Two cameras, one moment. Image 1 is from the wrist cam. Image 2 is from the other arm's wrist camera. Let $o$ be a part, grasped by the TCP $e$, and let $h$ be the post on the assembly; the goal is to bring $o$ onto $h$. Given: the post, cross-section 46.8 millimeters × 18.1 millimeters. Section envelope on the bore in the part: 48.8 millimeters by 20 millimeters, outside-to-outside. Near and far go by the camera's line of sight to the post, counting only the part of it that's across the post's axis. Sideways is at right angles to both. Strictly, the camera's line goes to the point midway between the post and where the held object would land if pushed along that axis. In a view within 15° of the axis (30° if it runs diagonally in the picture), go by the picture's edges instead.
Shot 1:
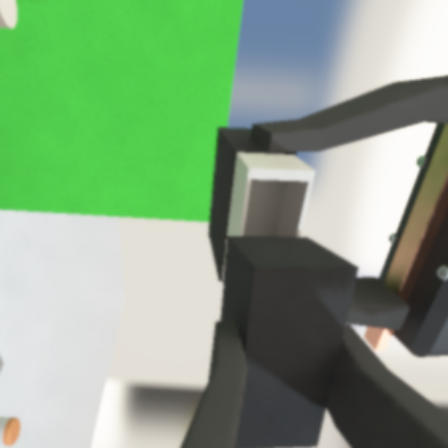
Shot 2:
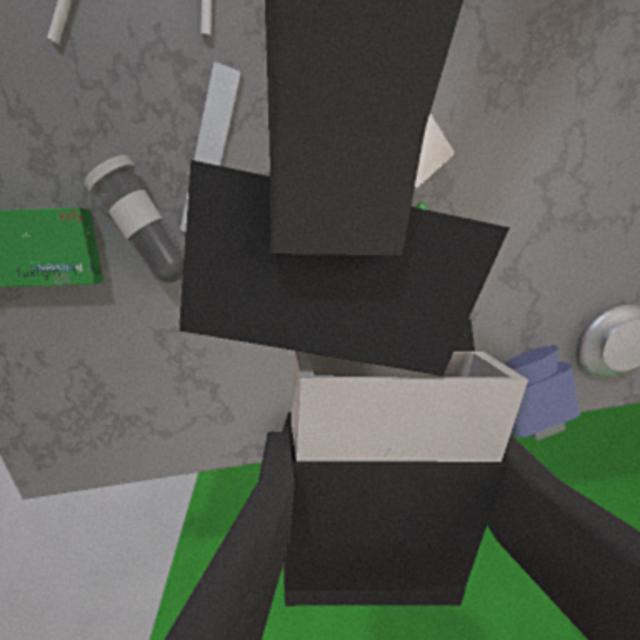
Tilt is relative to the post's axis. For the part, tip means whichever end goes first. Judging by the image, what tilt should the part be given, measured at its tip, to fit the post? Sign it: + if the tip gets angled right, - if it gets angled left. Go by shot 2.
10°
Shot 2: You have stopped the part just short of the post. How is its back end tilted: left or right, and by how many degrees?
Right, 10°
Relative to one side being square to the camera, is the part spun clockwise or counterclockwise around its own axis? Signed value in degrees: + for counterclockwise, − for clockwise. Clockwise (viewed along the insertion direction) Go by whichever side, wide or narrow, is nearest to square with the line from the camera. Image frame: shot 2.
10
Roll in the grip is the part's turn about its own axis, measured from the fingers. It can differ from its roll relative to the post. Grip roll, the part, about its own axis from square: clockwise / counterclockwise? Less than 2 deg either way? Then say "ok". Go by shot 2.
ok
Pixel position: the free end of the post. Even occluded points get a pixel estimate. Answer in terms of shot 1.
[267, 248]
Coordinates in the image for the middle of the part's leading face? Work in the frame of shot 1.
[257, 316]
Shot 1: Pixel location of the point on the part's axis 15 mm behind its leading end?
[272, 340]
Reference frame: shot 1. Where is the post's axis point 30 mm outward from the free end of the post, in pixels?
[296, 303]
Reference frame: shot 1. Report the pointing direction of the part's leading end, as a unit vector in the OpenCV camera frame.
[-0.09, -0.37, 0.93]
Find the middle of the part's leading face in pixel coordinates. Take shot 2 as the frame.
[309, 333]
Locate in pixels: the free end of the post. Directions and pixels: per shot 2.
[401, 363]
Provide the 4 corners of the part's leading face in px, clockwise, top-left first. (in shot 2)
[198, 297], [405, 335], [442, 376], [178, 331]
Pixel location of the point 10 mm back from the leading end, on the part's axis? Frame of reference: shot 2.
[320, 288]
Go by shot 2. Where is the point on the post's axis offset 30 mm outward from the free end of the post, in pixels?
[426, 216]
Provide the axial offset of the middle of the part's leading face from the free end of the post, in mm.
6.3
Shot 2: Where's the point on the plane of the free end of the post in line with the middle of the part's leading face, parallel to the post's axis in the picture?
[307, 360]
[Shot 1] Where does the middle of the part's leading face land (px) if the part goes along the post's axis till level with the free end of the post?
[253, 305]
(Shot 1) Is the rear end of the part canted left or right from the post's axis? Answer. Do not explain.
Right
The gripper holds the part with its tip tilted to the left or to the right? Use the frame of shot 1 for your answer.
The tip is tilted to the left.
